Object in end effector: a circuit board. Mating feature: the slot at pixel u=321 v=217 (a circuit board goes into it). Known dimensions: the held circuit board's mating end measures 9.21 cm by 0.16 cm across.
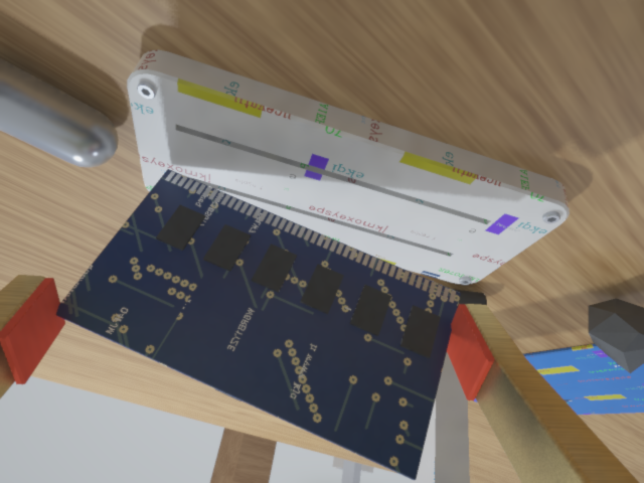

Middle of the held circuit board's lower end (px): [310, 230]
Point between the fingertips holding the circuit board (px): [266, 312]
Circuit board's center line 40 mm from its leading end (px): [246, 357]
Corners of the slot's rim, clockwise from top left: [183, 175], [449, 252], [445, 255], [184, 179]
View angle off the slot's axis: 55 degrees
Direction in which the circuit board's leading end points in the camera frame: [0.37, -0.78, 0.50]
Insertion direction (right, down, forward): [0.16, -0.84, 0.53]
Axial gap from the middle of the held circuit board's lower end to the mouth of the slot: 11.6 mm
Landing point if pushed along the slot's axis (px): [316, 199]
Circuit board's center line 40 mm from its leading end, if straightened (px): [281, 367]

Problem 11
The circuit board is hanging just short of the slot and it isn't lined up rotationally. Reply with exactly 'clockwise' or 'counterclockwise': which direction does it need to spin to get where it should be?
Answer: clockwise

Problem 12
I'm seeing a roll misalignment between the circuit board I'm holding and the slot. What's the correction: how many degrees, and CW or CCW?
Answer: 6° CW

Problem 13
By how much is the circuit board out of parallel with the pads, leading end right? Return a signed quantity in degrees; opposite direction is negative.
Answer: 21

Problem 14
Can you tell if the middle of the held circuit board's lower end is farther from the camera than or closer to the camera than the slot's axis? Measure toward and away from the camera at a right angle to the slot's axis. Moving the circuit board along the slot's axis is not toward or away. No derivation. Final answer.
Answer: Closer

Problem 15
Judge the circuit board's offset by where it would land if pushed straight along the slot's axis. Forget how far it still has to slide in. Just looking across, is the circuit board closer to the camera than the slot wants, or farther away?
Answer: closer
